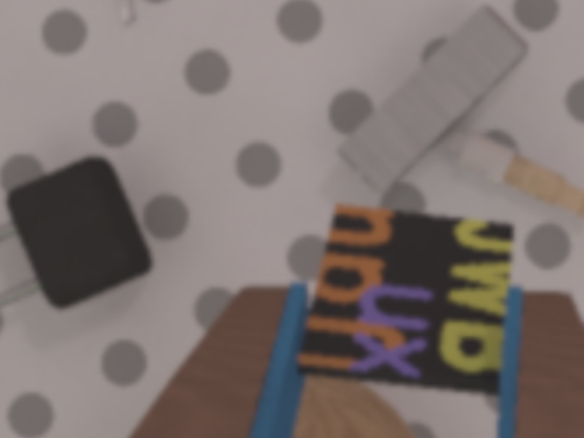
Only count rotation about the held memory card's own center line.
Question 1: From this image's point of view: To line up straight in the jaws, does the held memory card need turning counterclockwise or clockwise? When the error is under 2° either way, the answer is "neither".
Counterclockwise

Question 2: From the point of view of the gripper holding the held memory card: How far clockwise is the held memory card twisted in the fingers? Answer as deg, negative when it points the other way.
7

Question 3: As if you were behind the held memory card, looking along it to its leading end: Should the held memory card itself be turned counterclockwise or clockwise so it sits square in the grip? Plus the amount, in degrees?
Counterclockwise, 7°
